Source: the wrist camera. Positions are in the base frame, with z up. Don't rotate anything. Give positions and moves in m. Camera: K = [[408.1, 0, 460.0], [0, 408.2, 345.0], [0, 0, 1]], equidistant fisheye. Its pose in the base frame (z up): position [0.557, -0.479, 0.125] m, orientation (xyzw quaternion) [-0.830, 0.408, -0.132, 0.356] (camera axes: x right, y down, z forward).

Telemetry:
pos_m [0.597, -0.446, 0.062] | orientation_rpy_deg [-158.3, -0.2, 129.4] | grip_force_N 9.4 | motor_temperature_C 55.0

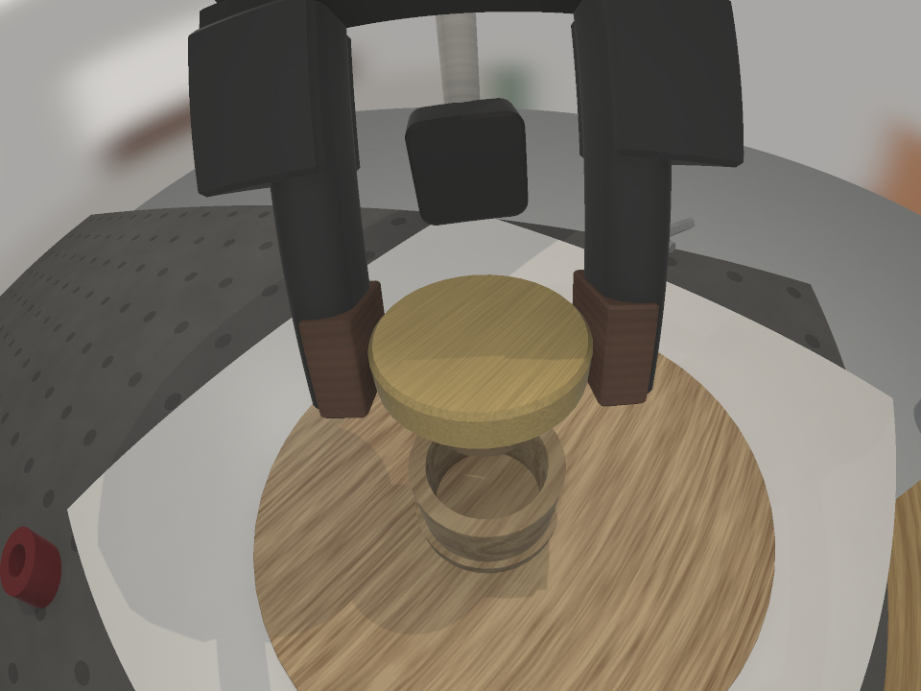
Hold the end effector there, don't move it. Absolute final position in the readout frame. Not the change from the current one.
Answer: [0.597, -0.446, 0.062]

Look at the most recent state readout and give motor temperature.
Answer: 55.0 C

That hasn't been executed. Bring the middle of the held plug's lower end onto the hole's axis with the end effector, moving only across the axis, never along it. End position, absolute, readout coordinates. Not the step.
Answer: [0.594, -0.449, 0.062]
